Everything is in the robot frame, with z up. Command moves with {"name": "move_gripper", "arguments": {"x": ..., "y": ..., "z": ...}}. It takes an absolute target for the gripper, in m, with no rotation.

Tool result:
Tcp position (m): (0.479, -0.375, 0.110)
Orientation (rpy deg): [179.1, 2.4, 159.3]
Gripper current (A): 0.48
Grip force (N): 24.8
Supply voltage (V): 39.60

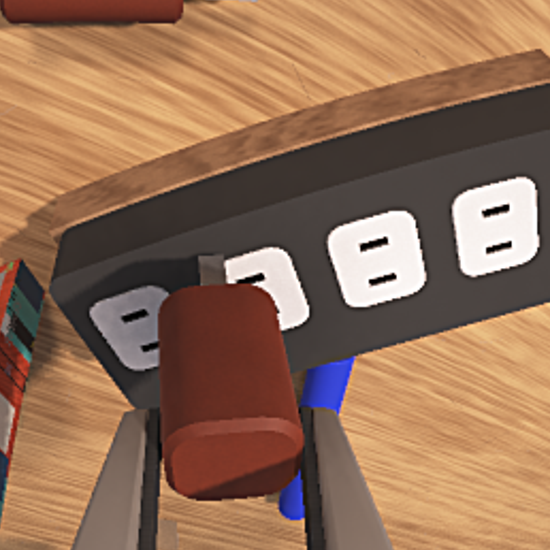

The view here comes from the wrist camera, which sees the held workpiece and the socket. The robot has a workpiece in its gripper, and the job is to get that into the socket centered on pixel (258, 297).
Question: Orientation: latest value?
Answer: [179.1, 2.4, 159.3]
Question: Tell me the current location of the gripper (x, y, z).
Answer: (0.479, -0.375, 0.110)
